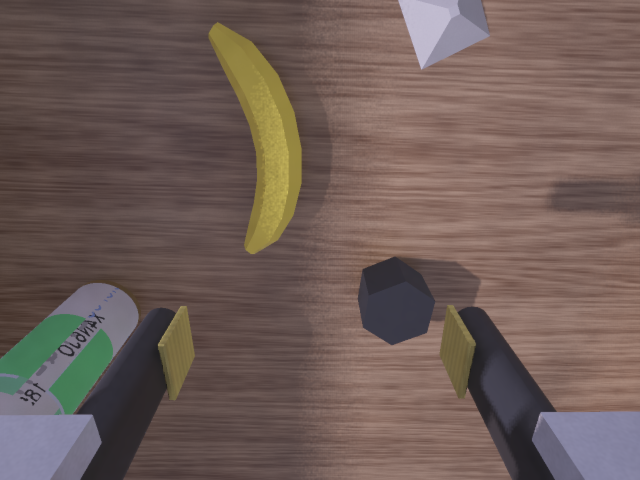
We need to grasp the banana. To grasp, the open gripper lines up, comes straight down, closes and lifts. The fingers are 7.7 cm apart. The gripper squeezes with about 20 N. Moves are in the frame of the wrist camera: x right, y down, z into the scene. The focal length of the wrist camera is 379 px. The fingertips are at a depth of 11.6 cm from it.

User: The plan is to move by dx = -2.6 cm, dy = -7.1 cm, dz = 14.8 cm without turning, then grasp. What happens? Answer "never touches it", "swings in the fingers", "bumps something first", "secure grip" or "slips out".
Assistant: secure grip
